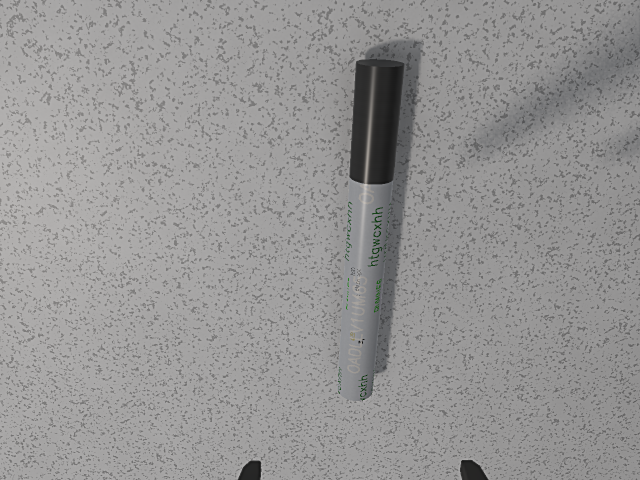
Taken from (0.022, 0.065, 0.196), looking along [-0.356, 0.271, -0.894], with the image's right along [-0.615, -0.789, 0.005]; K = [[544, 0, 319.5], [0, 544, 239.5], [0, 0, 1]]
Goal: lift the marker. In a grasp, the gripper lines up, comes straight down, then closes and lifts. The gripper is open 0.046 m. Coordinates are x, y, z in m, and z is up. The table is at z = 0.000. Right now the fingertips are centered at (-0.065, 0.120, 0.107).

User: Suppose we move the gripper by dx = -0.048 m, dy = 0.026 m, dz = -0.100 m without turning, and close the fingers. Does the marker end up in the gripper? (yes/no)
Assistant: yes
